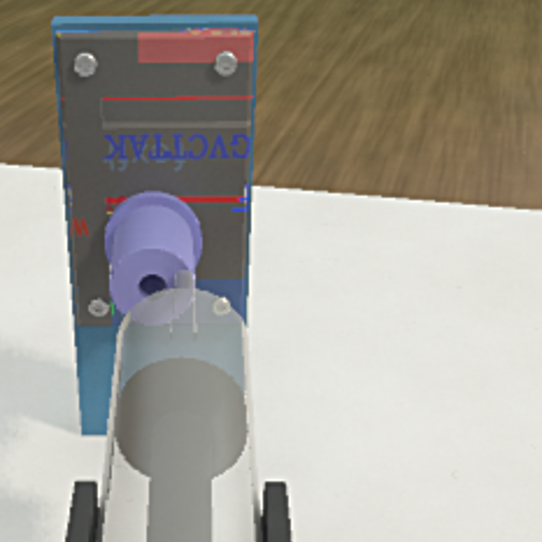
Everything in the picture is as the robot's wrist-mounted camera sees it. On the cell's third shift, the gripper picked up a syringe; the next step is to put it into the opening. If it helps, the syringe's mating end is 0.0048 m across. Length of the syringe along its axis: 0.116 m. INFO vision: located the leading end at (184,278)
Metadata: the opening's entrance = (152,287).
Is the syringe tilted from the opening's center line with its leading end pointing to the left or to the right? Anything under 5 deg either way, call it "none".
none
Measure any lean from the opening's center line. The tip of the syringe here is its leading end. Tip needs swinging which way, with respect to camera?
Away from the camera.
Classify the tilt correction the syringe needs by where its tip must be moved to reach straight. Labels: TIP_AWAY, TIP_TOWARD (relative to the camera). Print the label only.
TIP_AWAY
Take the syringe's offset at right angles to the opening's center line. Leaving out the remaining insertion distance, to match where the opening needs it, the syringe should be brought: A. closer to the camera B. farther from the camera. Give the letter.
B
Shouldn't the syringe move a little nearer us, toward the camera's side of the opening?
No
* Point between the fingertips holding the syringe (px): (180,521)
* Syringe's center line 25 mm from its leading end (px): (182,348)
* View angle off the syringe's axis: 29 deg
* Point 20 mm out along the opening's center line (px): (151,334)
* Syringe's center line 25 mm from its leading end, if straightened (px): (186,337)
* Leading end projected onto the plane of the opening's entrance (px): (184,277)
